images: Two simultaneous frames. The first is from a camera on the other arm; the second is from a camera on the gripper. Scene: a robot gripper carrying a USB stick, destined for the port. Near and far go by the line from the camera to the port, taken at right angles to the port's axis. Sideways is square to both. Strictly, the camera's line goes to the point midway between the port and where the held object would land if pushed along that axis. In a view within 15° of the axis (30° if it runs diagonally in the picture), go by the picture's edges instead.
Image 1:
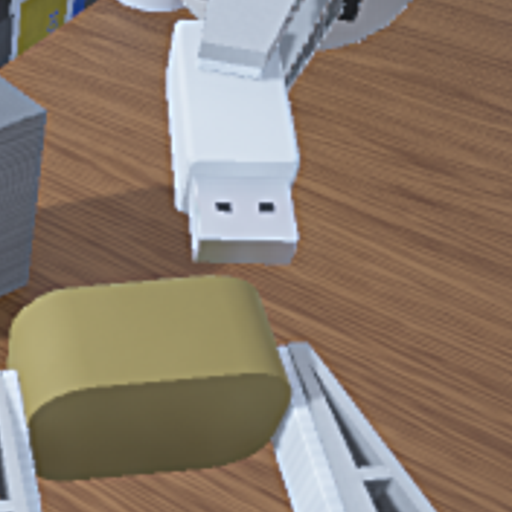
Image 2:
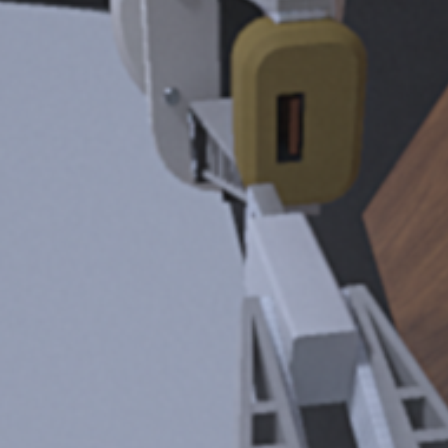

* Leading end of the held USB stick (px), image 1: (245, 251)
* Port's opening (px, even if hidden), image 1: (132, 312)
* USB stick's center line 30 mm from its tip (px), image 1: (225, 104)
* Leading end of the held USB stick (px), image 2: (258, 213)
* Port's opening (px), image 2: (290, 128)
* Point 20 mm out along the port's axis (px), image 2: (312, 164)
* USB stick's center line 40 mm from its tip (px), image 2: (314, 353)
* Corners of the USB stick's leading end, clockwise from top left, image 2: (247, 185), (272, 182), (268, 239), (244, 241)
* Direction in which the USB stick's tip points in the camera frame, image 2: [-0.06, -0.67, 0.74]
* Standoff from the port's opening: 3 mm
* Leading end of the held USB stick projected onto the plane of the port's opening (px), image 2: (255, 206)
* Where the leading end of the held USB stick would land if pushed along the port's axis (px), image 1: (252, 271)
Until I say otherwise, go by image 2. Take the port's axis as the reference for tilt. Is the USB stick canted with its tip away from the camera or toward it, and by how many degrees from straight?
Tip toward the camera, 11°
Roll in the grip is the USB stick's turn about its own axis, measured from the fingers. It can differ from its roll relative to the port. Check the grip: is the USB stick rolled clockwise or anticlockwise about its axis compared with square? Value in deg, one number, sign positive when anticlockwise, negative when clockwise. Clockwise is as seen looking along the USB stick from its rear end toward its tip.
0
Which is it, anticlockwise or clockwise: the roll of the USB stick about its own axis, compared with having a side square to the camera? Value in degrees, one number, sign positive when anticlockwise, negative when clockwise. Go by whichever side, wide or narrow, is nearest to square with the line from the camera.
-21
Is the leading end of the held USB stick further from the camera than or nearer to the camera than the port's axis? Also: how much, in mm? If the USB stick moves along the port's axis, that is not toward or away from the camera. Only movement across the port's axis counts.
Further, 10 mm
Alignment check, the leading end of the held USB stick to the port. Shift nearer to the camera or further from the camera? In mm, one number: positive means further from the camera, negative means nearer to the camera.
-10
